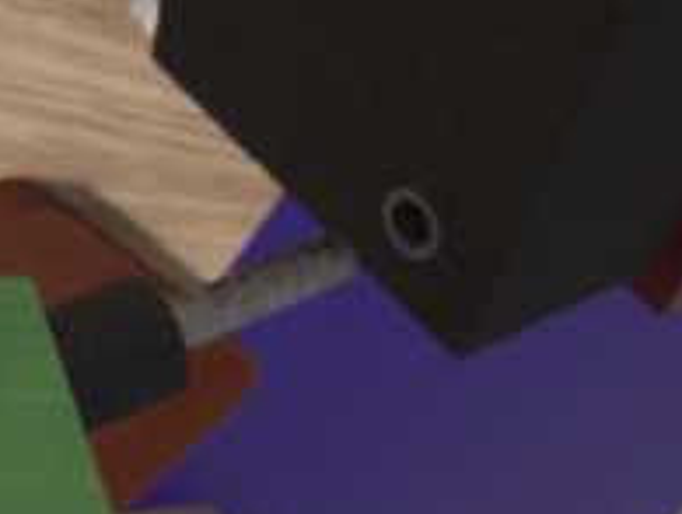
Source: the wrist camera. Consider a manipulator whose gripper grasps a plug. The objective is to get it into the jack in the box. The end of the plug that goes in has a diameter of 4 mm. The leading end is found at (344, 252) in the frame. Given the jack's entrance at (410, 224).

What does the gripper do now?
It's lined up and straight, so slide it straight in.
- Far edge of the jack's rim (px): (395, 230)
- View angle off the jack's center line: 52 degrees
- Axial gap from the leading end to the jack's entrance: 6.6 mm
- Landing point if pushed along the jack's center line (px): (410, 224)
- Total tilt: 0 degrees
